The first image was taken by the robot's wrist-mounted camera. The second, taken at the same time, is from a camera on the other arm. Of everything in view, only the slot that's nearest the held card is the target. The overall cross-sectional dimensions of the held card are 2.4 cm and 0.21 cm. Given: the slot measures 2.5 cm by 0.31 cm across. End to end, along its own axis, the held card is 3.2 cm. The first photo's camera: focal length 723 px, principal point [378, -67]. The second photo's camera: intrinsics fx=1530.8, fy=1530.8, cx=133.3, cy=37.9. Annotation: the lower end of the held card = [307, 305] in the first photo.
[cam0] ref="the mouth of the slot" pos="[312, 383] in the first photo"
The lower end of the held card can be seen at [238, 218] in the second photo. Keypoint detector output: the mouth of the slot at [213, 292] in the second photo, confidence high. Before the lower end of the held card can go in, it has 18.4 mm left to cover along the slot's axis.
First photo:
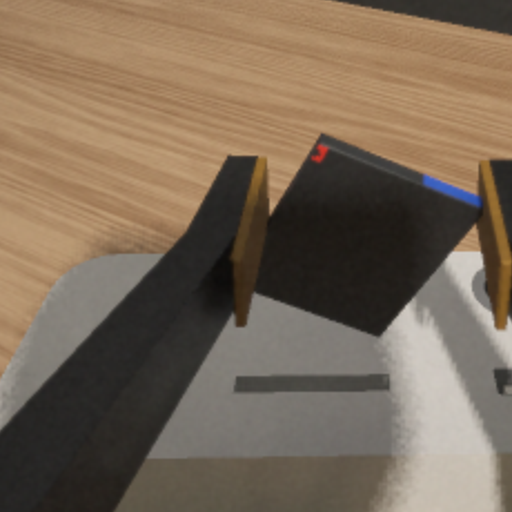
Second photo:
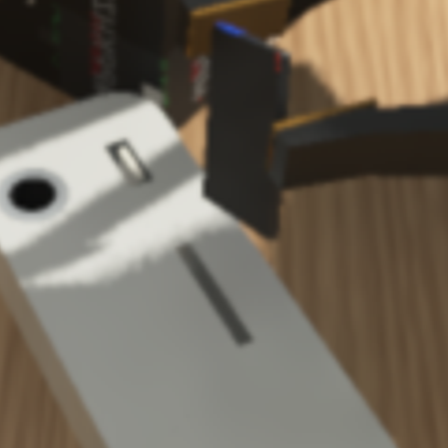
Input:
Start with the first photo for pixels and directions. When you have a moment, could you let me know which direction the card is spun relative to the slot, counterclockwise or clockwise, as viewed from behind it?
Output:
Clockwise
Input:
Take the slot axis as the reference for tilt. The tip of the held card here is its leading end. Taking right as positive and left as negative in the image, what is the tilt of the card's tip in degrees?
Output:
-24°
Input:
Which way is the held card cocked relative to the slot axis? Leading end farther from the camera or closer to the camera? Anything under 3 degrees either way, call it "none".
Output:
Farther
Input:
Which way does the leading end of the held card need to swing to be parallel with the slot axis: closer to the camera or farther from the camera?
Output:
Closer
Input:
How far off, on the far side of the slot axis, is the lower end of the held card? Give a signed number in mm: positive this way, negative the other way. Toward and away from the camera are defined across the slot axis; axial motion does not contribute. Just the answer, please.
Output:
-4
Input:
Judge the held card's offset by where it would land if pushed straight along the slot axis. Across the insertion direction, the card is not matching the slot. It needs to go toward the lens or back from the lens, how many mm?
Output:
Back from the lens, 4 mm.
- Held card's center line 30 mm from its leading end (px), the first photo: [398, 181]
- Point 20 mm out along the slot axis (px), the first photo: [311, 278]
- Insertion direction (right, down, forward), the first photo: [-0.01, 0.97, 0.26]
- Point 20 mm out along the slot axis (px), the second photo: [218, 217]
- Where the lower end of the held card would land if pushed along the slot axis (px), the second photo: [232, 287]
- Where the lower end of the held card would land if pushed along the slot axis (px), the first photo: [308, 404]
